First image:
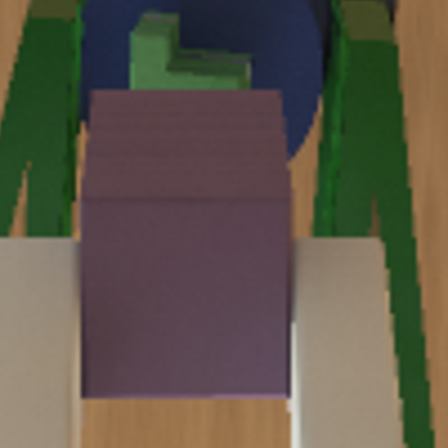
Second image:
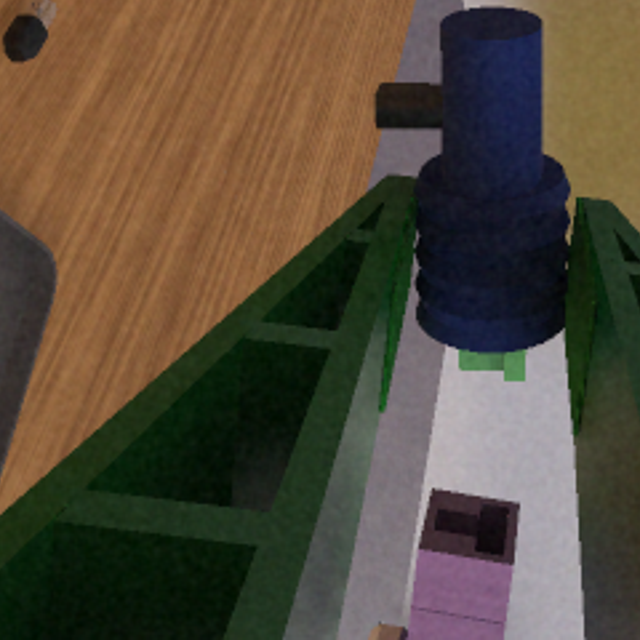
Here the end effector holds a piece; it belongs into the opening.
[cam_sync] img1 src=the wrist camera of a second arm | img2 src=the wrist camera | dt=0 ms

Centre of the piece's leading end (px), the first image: [184, 93]
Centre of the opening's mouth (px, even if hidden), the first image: [186, 179]
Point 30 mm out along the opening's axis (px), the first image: [186, 75]
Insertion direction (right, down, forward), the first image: [0.02, 0.22, -0.98]
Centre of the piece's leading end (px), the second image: [492, 364]
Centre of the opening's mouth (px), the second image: [470, 525]
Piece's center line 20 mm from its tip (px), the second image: [492, 224]
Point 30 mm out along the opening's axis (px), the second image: [496, 328]
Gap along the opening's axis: 25 mm
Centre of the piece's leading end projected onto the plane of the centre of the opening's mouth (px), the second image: [471, 526]
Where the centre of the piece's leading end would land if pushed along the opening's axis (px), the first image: [184, 182]
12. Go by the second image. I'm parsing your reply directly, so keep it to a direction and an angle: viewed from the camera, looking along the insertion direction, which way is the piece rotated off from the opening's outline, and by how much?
counterclockwise 4°
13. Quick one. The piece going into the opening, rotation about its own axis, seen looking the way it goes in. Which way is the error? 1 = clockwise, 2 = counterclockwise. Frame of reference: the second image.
2
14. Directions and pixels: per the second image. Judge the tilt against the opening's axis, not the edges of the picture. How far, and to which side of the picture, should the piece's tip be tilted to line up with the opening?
7° to the left
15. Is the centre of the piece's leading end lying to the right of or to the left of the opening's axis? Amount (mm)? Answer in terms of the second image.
0 mm
